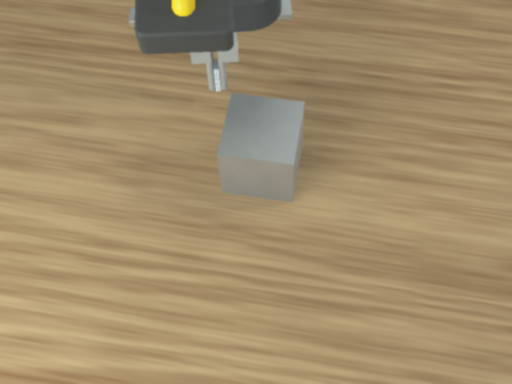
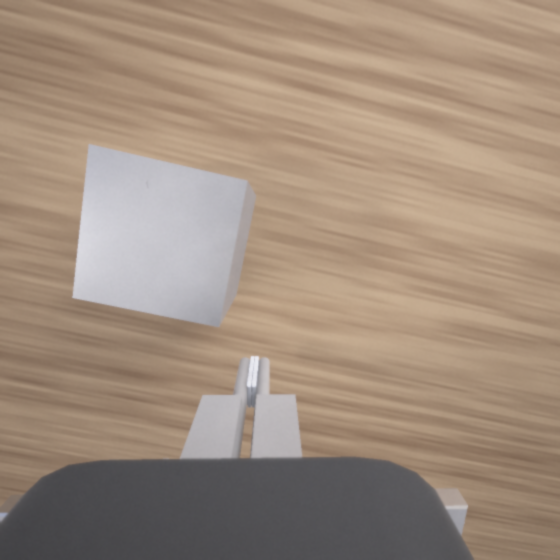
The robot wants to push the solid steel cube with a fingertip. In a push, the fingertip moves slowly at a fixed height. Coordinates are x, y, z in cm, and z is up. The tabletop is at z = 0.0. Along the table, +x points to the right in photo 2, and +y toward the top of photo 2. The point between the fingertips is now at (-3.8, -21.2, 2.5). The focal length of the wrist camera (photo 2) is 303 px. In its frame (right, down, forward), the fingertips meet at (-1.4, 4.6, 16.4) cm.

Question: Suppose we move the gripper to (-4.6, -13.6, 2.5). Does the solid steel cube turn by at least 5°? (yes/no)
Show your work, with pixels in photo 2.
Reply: The push goes from (254, 365) to (235, 223).
In photo 2, it goes mostly up.
The center of mass is at (180, 237).
The push's line passes right of the center of mass.
Pushing up, right of the center of mass, turns it counterclockwise.
Answer: yes

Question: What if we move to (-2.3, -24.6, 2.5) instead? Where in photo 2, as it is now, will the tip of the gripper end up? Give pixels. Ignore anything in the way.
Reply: (281, 421)

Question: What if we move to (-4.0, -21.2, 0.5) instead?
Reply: (253, 350)
